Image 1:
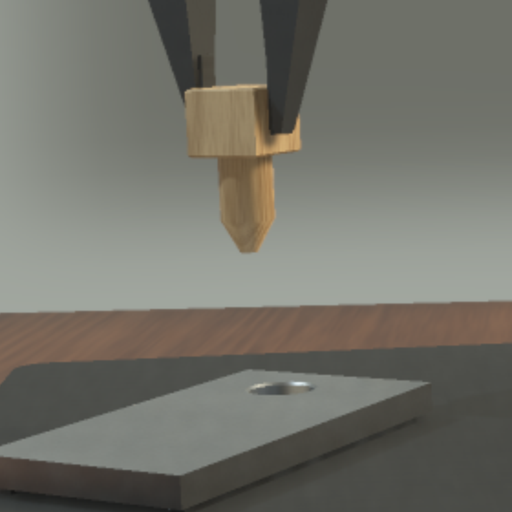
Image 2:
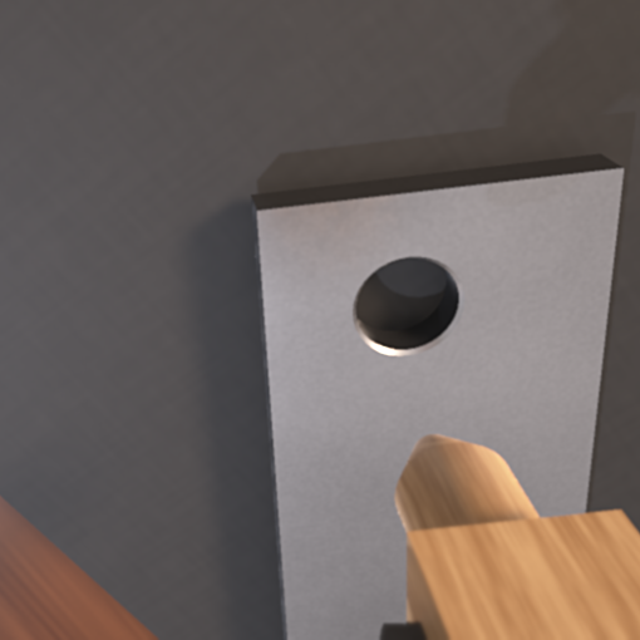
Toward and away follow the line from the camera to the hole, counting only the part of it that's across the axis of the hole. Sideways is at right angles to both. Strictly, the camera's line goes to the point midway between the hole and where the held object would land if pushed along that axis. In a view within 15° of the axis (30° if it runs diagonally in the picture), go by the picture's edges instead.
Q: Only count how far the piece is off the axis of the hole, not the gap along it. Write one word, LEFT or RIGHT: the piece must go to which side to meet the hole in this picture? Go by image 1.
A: RIGHT
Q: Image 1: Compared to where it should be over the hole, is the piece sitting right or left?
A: left
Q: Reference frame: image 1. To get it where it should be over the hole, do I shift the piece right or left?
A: right
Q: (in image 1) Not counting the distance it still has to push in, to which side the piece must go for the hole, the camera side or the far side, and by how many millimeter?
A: To the camera side, 2.3 mm.
